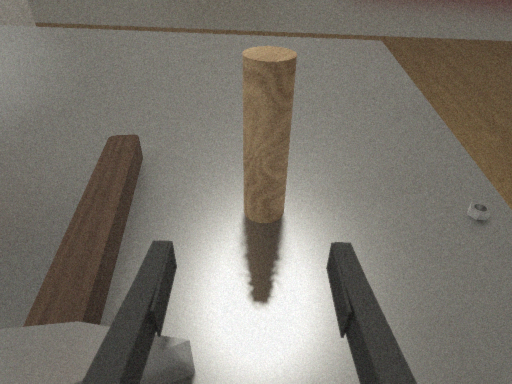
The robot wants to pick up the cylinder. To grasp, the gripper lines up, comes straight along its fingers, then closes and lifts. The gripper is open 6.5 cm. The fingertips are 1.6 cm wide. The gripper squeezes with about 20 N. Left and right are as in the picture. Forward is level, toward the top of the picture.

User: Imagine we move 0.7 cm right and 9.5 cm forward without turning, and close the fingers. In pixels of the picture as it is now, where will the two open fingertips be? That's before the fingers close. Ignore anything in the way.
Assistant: (213, 144) and (313, 145)

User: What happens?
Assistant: It's held firmly, and lifts cleanly.

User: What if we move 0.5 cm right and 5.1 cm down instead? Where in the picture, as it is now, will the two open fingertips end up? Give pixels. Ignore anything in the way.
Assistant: (197, 323) and (324, 324)

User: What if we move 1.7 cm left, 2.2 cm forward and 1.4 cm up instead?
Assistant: (142, 195) and (286, 197)
